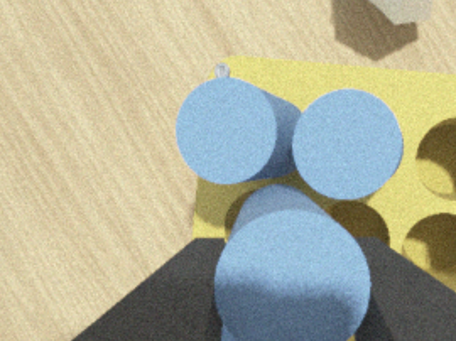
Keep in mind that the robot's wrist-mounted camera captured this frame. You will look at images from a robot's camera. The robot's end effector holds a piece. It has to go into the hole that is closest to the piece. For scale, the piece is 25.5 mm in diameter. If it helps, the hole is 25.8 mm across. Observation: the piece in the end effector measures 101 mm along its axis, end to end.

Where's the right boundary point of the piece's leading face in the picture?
x=318, y=224
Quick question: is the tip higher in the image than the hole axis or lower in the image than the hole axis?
Higher
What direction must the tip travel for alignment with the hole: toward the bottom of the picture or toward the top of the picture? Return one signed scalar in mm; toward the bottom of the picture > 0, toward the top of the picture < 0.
2
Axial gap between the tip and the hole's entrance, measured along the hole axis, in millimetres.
Unclear from nearly end-on: probably 0 to 20 mm. A look from the side would settle it.
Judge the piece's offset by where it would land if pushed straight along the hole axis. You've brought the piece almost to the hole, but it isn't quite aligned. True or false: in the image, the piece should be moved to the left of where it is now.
True
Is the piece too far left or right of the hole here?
right
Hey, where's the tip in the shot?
x=278, y=224
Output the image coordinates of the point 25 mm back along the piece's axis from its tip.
x=280, y=233
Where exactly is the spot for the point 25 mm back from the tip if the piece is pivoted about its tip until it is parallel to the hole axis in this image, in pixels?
x=260, y=233
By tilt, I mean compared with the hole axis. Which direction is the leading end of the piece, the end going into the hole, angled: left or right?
left
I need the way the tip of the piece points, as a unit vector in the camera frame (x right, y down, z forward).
[0.00, -0.16, 0.99]
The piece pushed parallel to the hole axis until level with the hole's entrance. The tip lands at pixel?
x=283, y=222
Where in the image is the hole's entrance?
x=261, y=227
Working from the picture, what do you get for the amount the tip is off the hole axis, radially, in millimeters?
8
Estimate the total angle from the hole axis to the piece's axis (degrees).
13
